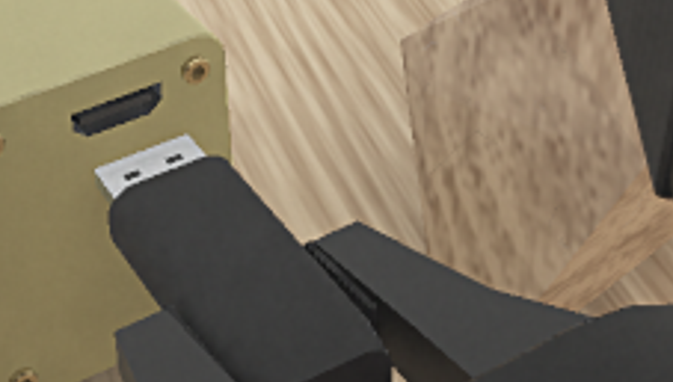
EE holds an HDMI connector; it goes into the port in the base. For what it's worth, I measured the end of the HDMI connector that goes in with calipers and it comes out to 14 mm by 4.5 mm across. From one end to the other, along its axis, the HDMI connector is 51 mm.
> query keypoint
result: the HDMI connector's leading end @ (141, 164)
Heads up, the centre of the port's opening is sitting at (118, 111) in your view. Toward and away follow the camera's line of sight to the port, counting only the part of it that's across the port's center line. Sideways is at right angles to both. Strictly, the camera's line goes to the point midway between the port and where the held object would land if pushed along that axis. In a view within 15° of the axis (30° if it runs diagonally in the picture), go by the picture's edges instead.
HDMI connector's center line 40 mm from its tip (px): (284, 343)
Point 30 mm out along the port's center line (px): (221, 224)
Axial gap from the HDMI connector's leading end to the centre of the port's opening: 11.4 mm
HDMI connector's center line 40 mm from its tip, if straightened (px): (296, 337)
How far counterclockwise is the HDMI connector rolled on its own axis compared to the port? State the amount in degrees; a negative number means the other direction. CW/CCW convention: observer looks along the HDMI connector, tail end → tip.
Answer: 1.5
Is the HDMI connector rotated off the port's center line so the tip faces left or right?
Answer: Right
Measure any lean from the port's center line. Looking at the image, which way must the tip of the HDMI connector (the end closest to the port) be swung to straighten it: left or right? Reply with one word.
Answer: left
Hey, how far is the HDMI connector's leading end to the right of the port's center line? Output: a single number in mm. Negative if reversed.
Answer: -2.4
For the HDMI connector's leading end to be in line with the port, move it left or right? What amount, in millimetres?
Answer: Right, 2.4 mm
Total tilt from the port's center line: 2.4°
